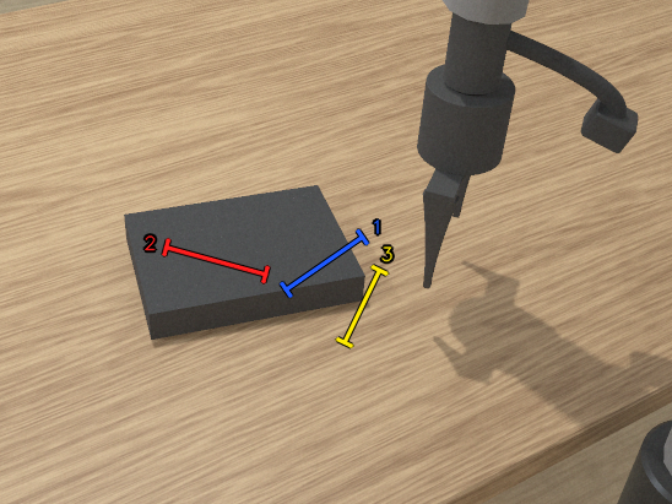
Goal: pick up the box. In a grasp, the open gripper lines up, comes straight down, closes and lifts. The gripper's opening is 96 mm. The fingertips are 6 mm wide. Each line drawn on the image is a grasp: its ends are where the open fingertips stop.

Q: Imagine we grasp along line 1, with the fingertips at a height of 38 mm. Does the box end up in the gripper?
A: No.
